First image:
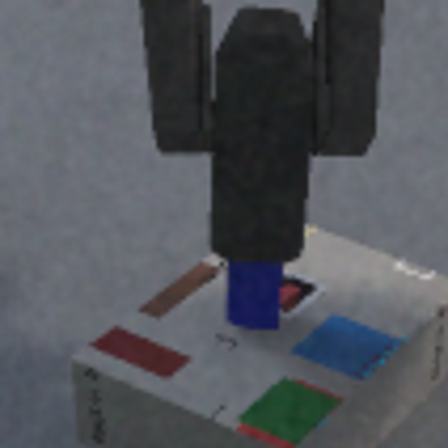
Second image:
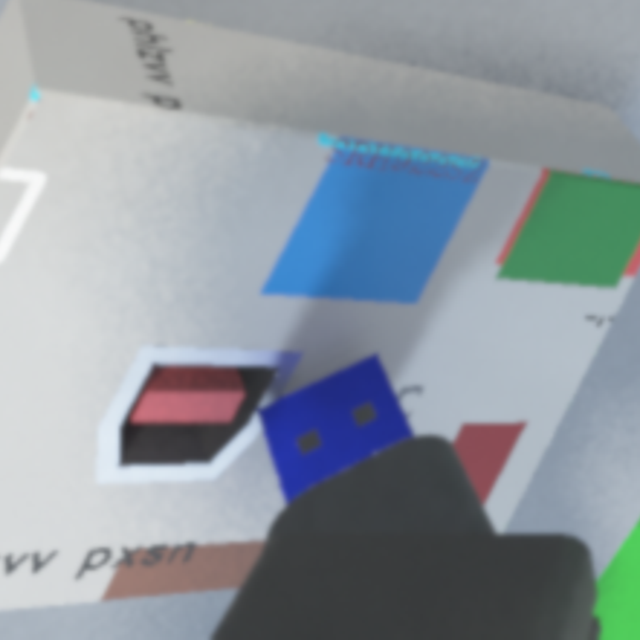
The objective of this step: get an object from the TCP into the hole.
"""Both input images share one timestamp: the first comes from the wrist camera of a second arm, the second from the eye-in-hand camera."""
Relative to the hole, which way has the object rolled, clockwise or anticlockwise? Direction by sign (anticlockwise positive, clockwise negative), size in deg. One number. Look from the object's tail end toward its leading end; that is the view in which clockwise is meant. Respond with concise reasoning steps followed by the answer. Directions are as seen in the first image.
Across its leading end, its midline runs from [225, 312] to [277, 314]
Matched to the hole, that would run from [230, 304] to [273, 323]
So it's rolled about 36° anticlockwise
Answer: 36
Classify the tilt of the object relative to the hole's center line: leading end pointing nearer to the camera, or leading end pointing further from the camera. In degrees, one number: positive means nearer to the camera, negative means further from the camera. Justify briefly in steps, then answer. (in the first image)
If it were straight, the object would be seen about 55° from end-on
It's seen about 56° from end-on
Its tail end leans 56 - 55 = 1° further from the camera, so its leading end points nearer to the camera
Answer: 1
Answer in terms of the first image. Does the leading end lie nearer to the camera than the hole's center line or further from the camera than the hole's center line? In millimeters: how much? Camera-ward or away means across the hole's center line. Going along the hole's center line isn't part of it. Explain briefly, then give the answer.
The first image: leading end at [251, 313], hole at [281, 291]
The second image: leading end at [327, 417], hole at [191, 414]
Let g be the gap along the axis, d the offset away from the first image's camera, and s the offset to the right in the first image
s ≈ -4.3 mm
In the first image it looks -3.2 mm out along the axis: 0.83 g + 0.56 d + 0.01 s = -3.2
In the second image it looks 7.7 mm across the axis (right is positive): -1.0 d + 0.01 s = 7.7
Solving: g = 1.4 mm, d = -7.7 mm
Answer: 7.7 mm nearer
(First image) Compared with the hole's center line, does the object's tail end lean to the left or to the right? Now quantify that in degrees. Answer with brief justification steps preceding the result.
Leading end at [251, 313]
30 mm back along its center line: [263, 121]
If it were straight, that would be at [250, 121]
The difference has a component of 12.7 px to the right
At about 7.78 px/mm, that's 12.7 / 7.78 = 1.6 mm
Its tail end leans asin(1.6 / 30) = 3° that way, so its leading end points to the left
Answer: 3 degrees right
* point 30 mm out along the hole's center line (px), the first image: [283, 103]
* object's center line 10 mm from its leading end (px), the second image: [364, 510]
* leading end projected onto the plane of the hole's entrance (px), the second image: [323, 405]
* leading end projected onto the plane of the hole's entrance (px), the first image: [251, 321]
